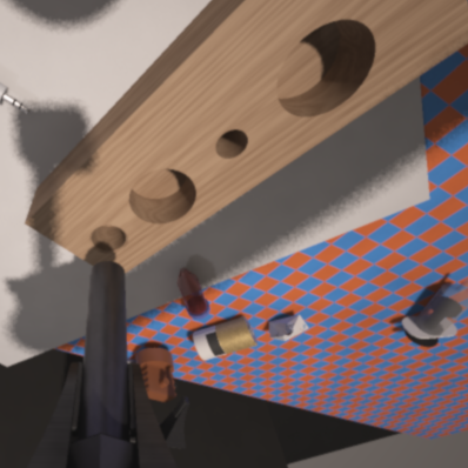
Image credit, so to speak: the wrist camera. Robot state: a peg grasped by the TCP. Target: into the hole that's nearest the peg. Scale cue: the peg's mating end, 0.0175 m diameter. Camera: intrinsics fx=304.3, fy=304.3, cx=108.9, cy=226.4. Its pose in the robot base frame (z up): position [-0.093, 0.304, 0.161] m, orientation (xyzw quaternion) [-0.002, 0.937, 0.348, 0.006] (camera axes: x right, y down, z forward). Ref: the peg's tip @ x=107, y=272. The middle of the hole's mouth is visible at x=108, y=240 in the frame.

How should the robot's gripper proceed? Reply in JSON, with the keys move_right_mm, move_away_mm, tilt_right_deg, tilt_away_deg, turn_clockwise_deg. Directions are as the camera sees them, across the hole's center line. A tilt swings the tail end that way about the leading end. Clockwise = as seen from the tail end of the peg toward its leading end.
{"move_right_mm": 0.1, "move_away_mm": -0.3, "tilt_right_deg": 0, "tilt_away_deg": 0, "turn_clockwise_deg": 0}
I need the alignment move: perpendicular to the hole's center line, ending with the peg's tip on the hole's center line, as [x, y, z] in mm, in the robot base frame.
[-0.1, -0.3, 0.0]
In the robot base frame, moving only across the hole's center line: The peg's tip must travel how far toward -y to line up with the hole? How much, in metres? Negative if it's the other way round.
0.0003
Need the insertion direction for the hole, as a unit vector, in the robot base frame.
[0.00, 0.00, -1.00]
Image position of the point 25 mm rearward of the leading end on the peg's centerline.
x=106, y=315
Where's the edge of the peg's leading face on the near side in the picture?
x=107, y=260
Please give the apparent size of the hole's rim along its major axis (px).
35
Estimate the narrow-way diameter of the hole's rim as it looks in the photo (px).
25
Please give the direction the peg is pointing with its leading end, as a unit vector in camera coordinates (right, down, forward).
[0.01, -0.65, 0.76]
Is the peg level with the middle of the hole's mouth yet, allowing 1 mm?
no
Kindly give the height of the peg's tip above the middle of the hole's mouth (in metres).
0.0239
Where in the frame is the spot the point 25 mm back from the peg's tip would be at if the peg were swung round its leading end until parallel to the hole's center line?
x=106, y=315
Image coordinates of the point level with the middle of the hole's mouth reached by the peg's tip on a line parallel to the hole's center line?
x=108, y=240
